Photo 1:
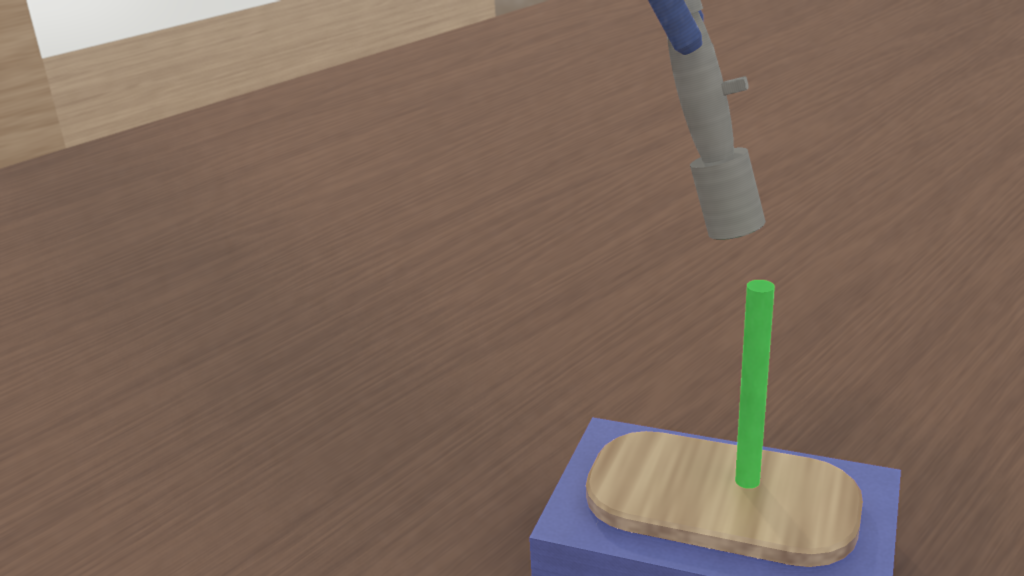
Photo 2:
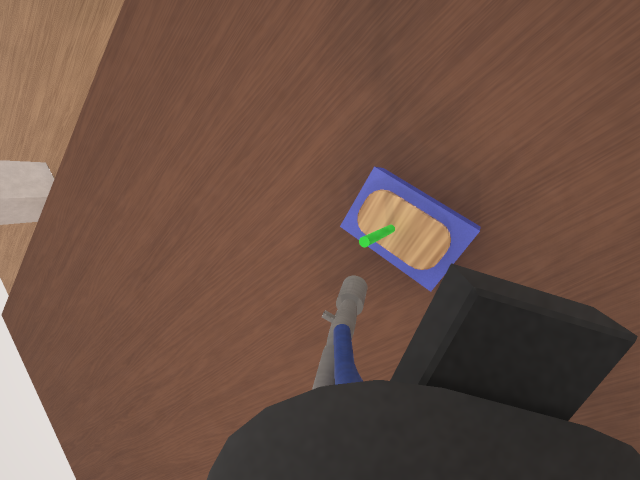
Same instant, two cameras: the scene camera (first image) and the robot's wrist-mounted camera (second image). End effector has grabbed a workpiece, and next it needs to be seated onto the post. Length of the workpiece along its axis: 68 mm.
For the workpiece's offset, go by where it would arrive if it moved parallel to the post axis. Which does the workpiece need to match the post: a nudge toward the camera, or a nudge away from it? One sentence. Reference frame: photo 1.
It needs a nudge toward the camera.

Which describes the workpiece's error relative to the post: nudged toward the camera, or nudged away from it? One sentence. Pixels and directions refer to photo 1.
It's nudged away from the camera.

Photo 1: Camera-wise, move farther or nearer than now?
Nearer

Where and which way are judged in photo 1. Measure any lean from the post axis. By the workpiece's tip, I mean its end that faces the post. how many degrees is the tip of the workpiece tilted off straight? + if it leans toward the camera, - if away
+7°

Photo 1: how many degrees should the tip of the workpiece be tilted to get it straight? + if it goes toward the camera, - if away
-7°

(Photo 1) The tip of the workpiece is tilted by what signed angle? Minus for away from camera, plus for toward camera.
+7°

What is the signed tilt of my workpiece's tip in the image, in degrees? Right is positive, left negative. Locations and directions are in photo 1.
17°

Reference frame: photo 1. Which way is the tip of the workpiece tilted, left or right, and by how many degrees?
Right, 17 degrees

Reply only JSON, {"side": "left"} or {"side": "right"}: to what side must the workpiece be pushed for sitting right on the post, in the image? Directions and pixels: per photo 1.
{"side": "right"}

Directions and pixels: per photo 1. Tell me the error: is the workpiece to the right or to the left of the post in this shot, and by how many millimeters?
To the left, 5.2 millimeters
